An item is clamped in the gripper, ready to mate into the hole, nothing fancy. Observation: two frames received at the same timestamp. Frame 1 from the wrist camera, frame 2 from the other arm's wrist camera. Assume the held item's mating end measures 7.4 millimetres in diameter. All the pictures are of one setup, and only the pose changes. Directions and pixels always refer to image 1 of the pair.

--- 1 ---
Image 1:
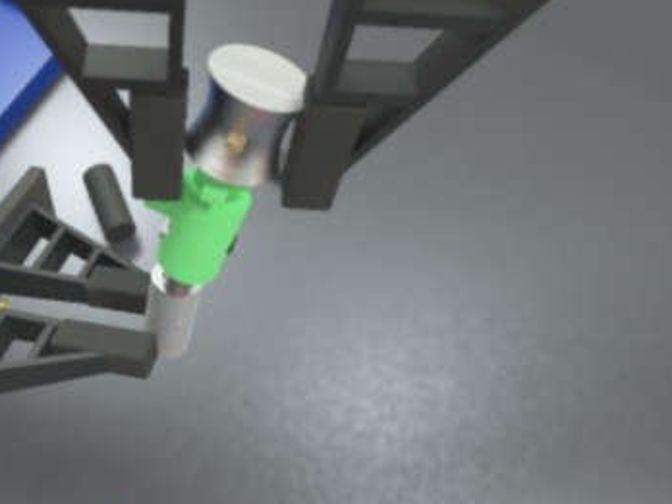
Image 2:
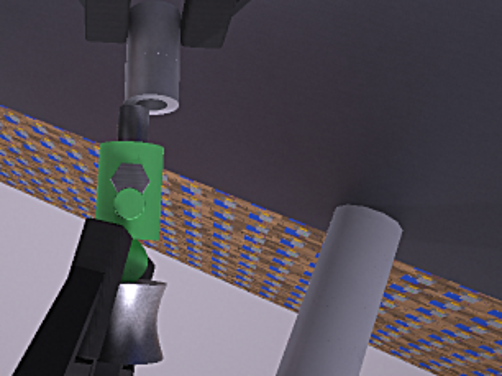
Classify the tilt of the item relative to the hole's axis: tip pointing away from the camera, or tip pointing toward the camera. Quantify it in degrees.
away, 2°

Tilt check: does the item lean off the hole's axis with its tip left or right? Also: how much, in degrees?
left, 8°

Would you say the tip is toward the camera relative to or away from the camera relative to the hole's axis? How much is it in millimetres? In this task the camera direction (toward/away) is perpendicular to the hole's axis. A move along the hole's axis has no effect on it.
toward, 4.1 mm

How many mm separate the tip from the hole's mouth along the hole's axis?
0.6 mm

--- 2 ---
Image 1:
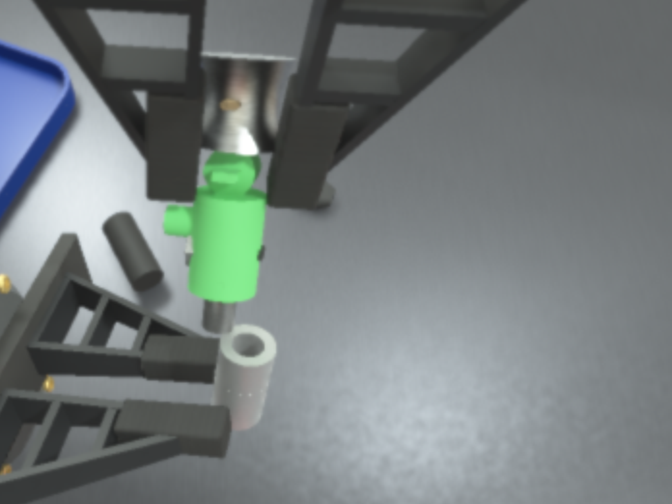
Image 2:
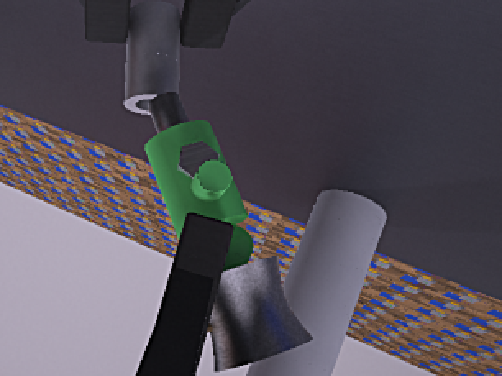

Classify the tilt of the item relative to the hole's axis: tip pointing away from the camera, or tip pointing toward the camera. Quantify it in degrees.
toward, 21°

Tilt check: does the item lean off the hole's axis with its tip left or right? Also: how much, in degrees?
right, 3°

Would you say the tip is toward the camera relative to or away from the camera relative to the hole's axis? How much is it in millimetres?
away, 2.3 mm

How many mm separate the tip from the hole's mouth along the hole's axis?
1.6 mm

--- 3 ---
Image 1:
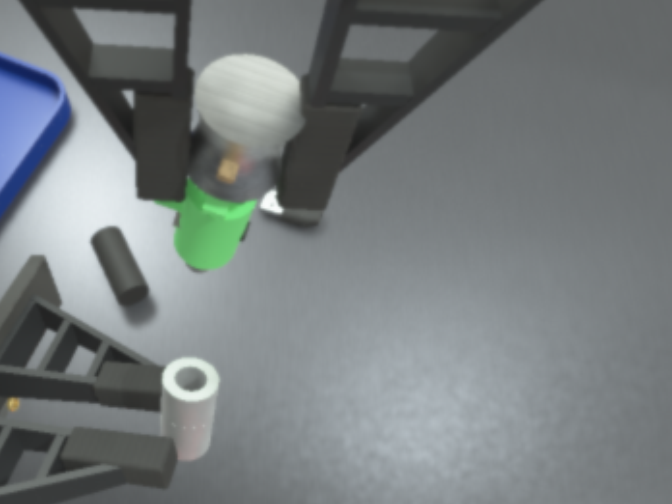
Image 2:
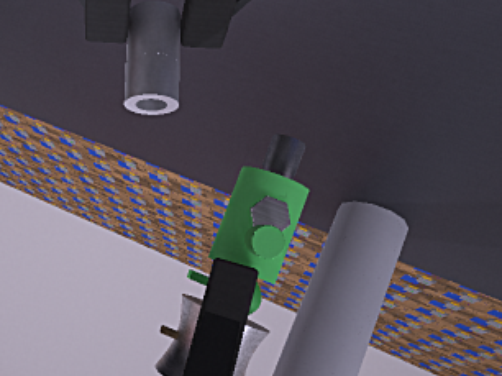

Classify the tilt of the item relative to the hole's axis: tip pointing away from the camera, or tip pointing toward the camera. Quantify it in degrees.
away, 21°

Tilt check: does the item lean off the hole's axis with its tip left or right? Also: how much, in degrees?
left, 7°

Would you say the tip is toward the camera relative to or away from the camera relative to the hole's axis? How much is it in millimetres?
away, 31.1 mm

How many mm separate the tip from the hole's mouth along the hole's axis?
9.2 mm

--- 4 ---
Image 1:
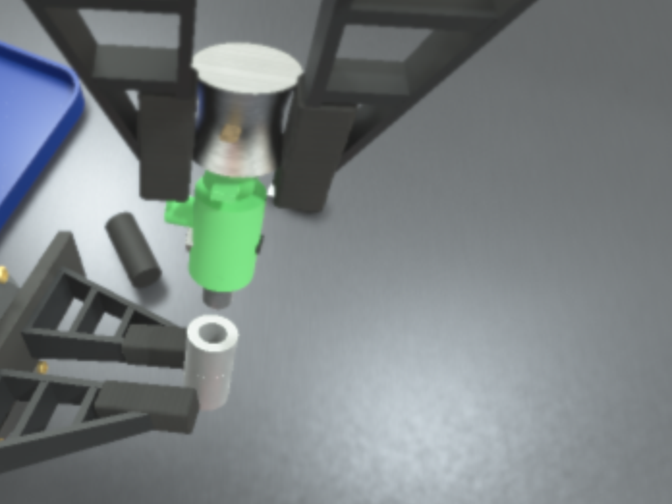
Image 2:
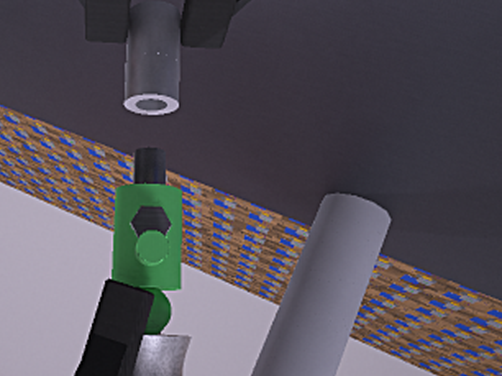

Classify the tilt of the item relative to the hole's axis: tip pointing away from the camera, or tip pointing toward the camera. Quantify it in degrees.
0°

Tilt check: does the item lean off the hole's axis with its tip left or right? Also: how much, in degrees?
0°

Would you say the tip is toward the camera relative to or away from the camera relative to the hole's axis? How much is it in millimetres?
0.0 mm

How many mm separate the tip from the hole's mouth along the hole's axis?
11.6 mm

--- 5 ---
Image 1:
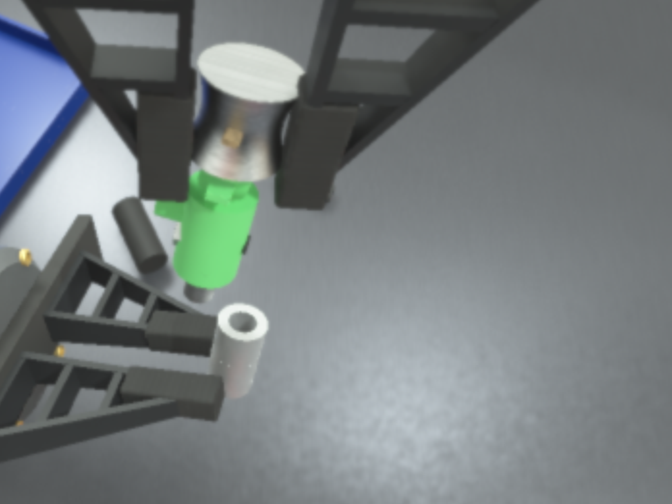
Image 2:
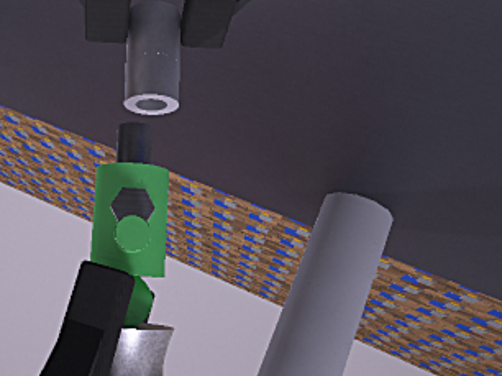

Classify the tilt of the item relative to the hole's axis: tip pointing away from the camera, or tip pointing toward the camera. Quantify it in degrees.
away, 1°

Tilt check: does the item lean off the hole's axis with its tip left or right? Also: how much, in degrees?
left, 4°

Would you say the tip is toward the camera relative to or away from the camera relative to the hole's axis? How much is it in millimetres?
toward, 3.2 mm

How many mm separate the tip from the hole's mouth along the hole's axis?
10.0 mm

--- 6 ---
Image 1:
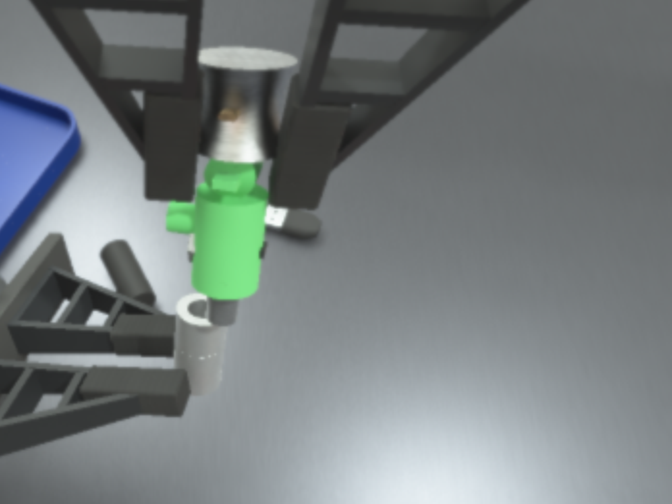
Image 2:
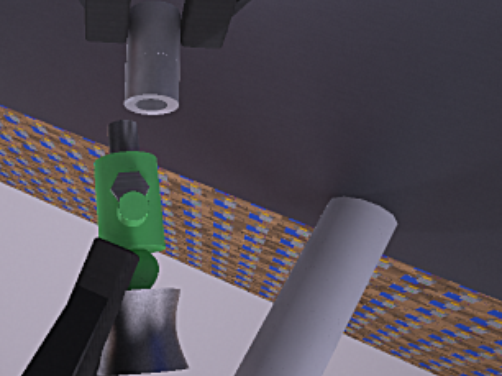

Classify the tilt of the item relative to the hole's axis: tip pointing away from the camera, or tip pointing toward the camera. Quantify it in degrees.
toward, 7°

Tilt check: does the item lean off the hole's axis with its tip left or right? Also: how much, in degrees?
right, 1°

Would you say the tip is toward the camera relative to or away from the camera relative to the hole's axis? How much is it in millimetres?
toward, 7.4 mm

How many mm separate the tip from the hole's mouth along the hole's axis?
3.4 mm
